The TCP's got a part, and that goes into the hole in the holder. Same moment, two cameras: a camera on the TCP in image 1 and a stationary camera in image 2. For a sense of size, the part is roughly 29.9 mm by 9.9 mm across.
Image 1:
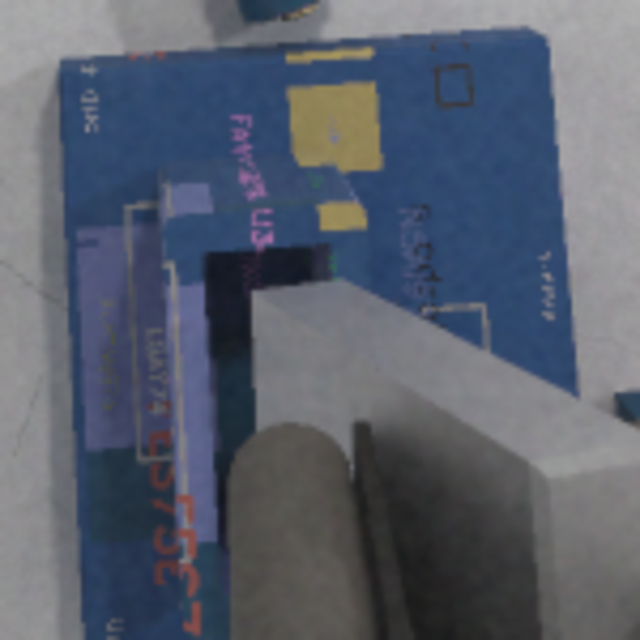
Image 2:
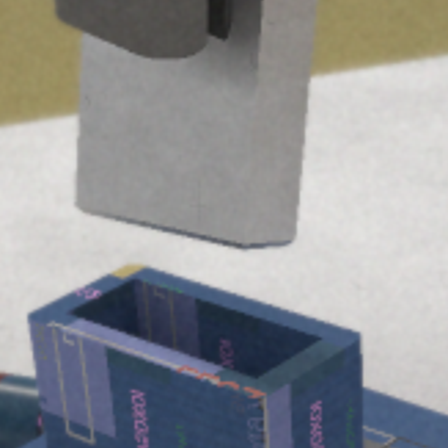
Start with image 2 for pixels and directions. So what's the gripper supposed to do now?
Swing the part's rear end 9 degrees to the left and 14 degrees nearer to the camera, pivoting on its tip. Shift the part 2.1 mm nearer to the camera. Then guide it straight in.
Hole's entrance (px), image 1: (276, 416)
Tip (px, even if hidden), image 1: (302, 448)
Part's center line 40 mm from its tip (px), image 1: (510, 618)
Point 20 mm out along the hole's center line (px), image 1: (297, 499)
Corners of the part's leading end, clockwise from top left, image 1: (256, 297), (333, 287), (349, 602), (270, 617)
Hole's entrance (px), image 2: (191, 325)
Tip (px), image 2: (182, 229)
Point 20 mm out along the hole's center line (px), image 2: (179, 179)
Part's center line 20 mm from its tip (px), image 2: (192, 67)
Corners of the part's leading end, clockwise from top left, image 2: (83, 213), (127, 211), (285, 246), (242, 250)
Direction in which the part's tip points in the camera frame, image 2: [-0.10, 0.94, 0.34]
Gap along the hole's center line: 12.5 mm
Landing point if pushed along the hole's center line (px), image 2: (189, 318)
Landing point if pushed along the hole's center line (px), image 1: (288, 400)
